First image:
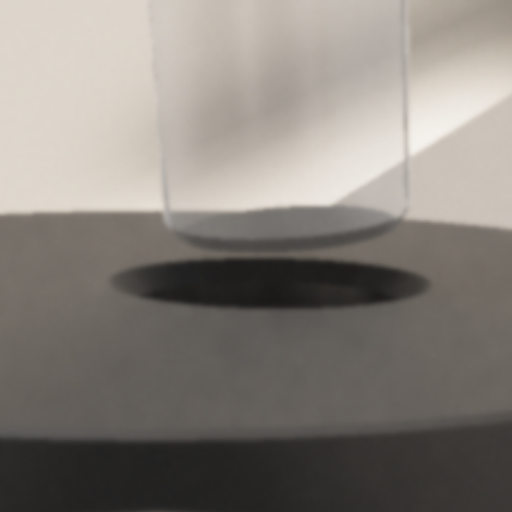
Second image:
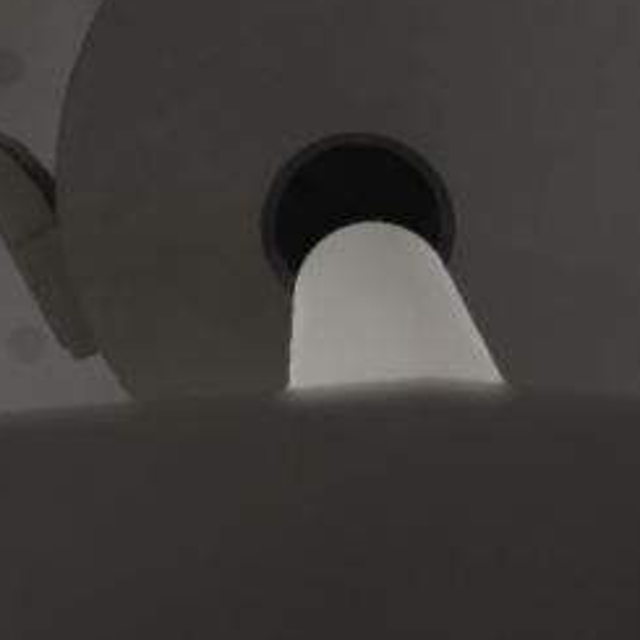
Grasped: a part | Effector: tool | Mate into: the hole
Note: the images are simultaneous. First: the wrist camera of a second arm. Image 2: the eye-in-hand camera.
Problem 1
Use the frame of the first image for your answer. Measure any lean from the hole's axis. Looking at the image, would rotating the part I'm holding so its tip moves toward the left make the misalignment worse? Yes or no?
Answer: No
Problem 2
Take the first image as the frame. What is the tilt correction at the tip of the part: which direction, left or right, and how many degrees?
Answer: Left, 4.1°
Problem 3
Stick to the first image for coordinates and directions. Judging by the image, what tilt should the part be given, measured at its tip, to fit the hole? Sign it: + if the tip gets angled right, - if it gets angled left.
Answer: -4.1°
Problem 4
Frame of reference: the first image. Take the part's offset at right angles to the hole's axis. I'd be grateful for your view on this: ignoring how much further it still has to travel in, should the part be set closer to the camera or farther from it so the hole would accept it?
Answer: closer
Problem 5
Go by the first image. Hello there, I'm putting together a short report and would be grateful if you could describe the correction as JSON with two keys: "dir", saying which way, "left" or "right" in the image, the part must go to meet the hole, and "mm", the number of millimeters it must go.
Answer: {"dir": "left", "mm": 1.0}
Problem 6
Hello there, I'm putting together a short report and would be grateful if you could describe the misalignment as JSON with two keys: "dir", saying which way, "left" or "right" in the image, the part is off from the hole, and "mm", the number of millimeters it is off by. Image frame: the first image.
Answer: {"dir": "right", "mm": 1.0}
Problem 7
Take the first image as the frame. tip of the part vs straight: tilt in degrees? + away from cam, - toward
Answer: +4.7°
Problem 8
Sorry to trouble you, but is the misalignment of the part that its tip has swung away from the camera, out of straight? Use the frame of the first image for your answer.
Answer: Yes
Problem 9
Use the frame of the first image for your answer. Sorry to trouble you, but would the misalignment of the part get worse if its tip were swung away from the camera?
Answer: Yes
